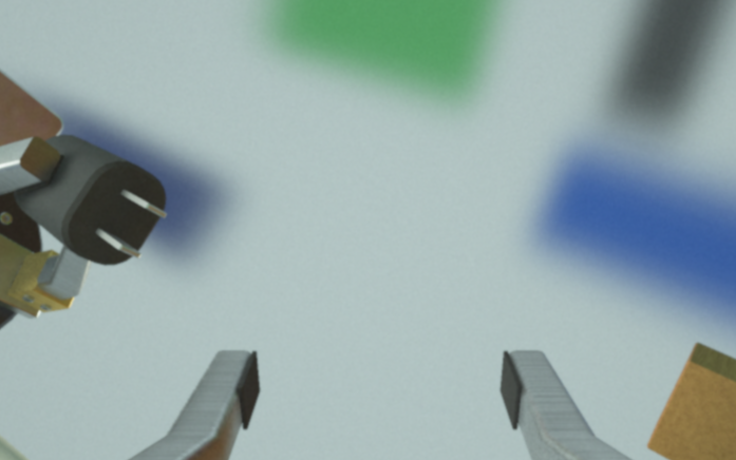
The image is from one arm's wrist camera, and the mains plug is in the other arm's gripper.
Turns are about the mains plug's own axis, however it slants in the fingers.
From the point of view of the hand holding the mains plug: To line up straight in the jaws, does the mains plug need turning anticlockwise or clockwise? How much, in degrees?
anticlockwise, 8°

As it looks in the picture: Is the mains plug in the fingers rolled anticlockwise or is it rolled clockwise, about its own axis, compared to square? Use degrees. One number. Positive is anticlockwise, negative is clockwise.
8

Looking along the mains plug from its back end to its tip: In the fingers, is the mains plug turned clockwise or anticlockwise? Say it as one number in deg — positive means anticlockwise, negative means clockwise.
-8
